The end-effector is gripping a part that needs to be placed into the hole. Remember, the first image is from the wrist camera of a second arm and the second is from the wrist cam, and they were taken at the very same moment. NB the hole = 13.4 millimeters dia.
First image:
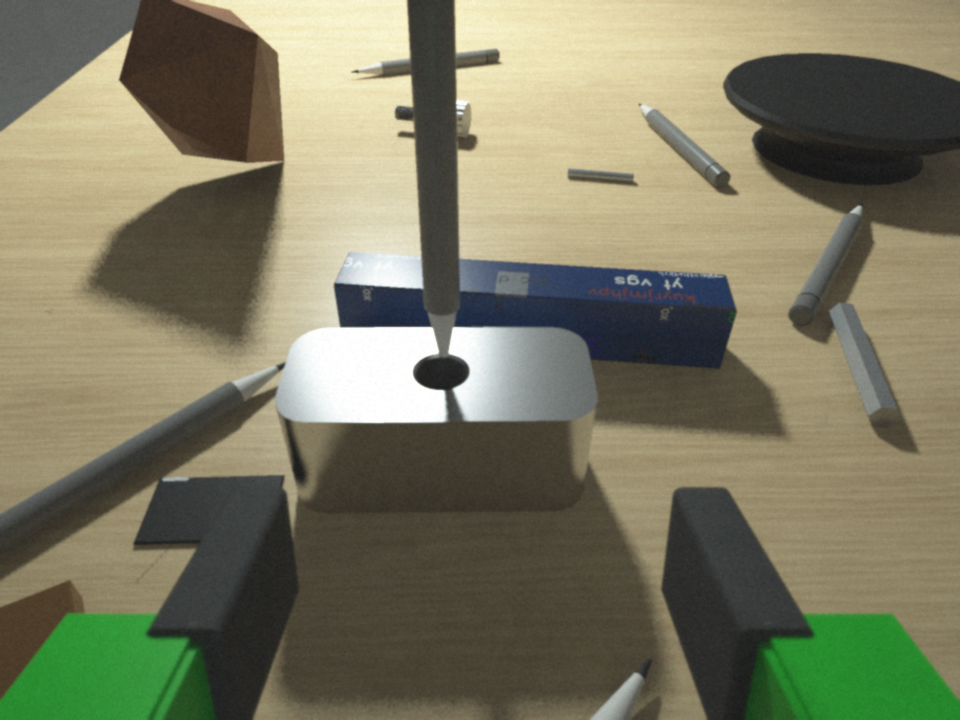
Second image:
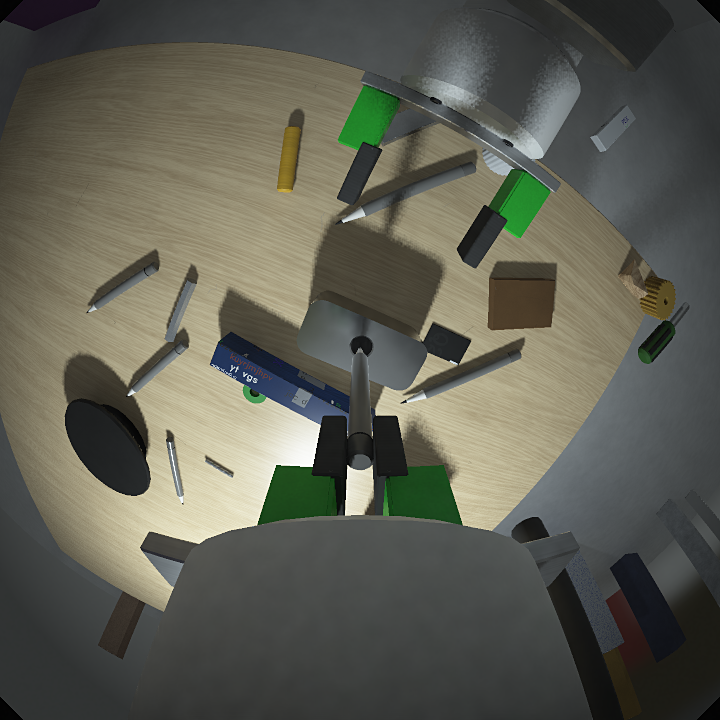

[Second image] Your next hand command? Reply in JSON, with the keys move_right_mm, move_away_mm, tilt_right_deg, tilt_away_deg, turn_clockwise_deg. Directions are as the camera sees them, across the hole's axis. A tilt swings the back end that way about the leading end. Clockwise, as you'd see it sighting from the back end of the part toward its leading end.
{"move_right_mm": 1.0, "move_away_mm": -0.1, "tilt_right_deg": 0, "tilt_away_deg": 0, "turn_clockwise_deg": 0}
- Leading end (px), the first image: [444, 369]
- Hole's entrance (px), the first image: [441, 371]
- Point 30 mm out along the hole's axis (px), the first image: [437, 273]
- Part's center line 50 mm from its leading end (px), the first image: [437, 191]
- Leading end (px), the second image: [359, 347]
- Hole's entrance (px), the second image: [361, 347]
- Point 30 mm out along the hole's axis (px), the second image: [361, 366]
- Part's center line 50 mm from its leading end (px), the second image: [359, 383]
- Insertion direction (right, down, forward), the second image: [0.00, -0.38, 0.93]
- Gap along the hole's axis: 0.2 mm
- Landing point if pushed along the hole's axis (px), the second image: [359, 347]
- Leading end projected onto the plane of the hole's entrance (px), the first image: [444, 369]
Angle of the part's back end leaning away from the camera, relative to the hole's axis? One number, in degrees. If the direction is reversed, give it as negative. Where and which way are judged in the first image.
0
